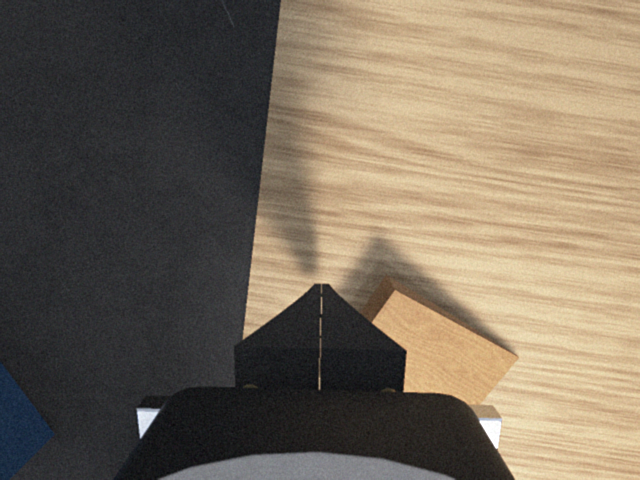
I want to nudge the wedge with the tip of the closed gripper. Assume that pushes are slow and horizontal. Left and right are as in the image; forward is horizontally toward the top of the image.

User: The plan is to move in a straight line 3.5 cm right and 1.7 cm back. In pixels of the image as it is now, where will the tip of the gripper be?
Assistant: (390, 331)

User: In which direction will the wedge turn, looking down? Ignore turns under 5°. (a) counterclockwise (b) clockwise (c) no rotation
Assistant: c

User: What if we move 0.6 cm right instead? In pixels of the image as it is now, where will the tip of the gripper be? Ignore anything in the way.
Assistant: (334, 300)

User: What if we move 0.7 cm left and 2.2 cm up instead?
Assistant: (305, 319)
